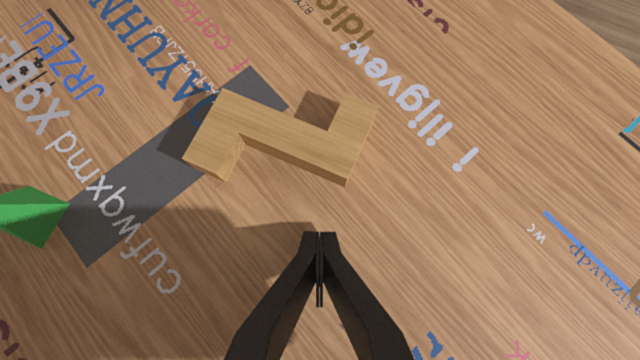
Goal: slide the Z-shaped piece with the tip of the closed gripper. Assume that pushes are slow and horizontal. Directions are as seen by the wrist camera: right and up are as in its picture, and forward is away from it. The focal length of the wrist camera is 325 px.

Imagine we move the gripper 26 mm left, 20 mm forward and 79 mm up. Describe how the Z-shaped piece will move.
It slides, and turns counterclockwise by about 25° (seen from above).

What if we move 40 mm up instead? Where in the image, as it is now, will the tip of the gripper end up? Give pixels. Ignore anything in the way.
[319, 173]

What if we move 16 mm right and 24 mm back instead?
[353, 256]

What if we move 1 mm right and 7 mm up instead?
[322, 233]
